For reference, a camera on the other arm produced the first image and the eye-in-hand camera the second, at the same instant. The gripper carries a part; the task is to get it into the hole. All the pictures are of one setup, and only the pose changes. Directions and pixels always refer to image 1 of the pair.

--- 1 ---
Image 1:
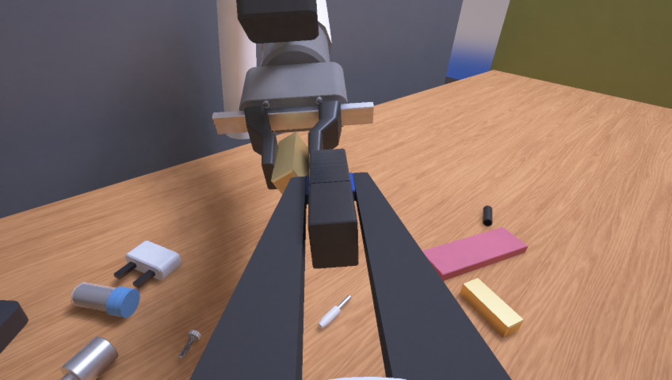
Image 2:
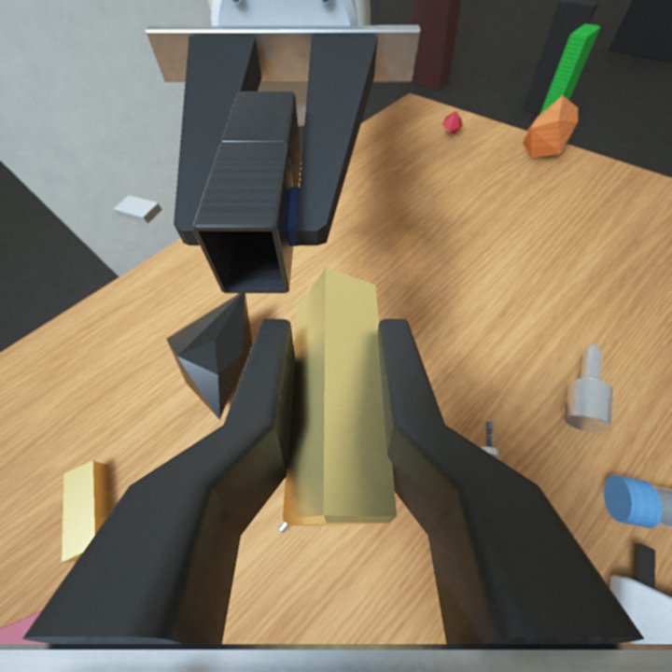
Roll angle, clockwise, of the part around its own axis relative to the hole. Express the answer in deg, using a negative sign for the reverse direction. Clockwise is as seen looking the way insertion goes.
28
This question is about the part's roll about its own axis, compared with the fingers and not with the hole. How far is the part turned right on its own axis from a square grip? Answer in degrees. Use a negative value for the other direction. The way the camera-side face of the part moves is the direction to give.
-28
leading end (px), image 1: [291, 188]
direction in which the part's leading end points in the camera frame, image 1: [0.06, 0.53, -0.85]

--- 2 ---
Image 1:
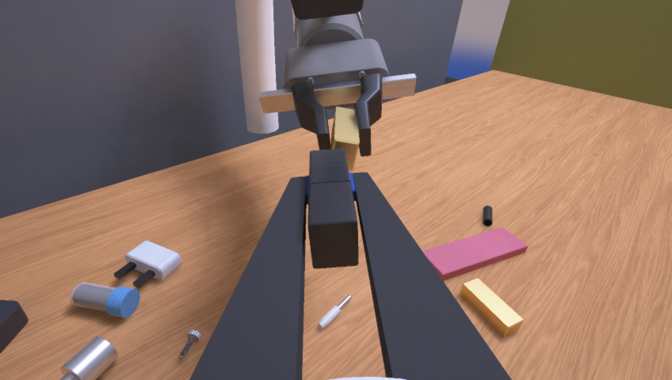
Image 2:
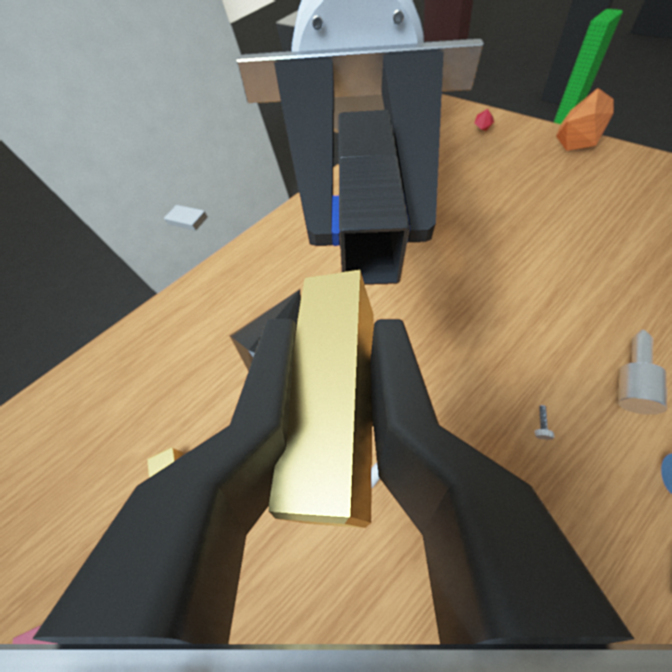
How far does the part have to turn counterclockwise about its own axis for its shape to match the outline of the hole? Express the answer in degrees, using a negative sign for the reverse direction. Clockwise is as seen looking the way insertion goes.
-13
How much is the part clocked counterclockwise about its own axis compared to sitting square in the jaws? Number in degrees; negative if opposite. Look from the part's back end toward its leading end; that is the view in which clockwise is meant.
16
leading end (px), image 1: [343, 156]
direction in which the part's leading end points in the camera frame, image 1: [-0.02, 0.54, -0.84]
